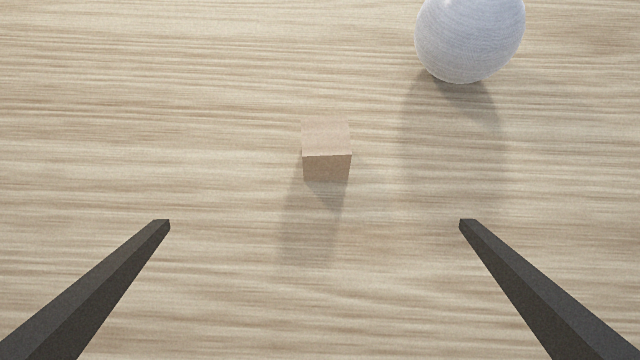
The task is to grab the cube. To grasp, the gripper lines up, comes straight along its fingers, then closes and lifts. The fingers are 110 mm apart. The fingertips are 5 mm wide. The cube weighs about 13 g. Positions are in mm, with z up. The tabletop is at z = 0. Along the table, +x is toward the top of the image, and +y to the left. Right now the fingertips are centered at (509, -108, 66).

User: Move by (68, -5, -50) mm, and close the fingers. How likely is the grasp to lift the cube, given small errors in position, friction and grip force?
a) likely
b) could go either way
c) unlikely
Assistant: a

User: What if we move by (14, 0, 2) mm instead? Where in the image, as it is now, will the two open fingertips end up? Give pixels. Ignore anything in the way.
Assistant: (175, 189) and (453, 189)

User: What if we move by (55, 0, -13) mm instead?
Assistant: (203, 129) and (427, 129)

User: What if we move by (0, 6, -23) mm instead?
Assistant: (175, 244) and (427, 243)

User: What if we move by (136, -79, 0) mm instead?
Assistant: (358, 3) and (548, 4)

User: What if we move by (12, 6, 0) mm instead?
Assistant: (162, 194) and (438, 194)

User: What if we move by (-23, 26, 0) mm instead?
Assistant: (79, 283) and (396, 282)

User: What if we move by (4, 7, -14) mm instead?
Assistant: (168, 228) and (429, 228)
